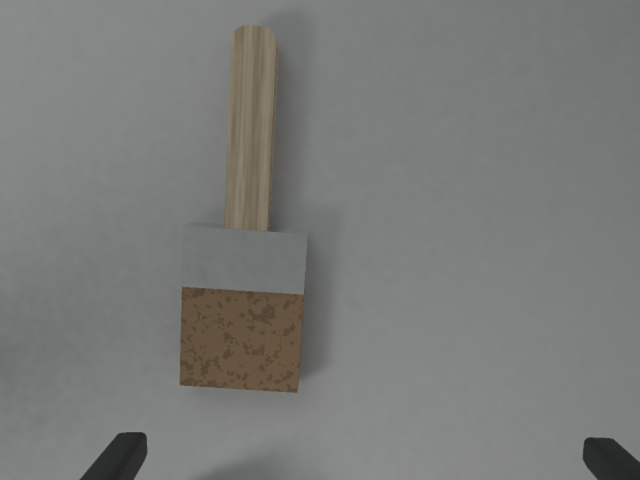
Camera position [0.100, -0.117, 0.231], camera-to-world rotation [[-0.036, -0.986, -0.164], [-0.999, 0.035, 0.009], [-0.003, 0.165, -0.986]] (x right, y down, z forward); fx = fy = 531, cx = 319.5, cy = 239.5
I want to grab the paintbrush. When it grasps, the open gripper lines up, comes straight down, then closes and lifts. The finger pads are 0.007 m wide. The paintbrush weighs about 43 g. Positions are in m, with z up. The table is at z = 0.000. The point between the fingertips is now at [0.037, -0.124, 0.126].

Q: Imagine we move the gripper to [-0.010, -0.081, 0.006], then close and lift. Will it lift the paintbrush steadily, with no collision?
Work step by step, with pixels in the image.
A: Open fingertips: [147, 400] and [355, 402]
Their height above the table: 0.006 m
Way in: clear.
Between the pads: nothing. They close 0.003 m to the side of it.
Answer: No.
